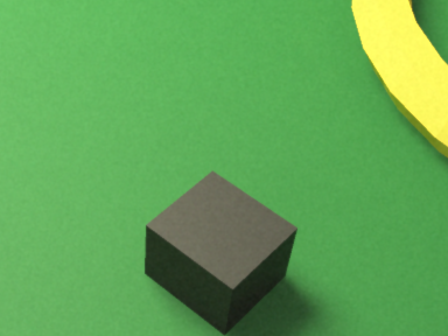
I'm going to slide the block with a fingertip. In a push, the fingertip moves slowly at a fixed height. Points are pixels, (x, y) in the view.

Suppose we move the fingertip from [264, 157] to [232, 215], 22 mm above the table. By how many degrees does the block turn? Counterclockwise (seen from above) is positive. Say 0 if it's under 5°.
0

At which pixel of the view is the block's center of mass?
[218, 251]
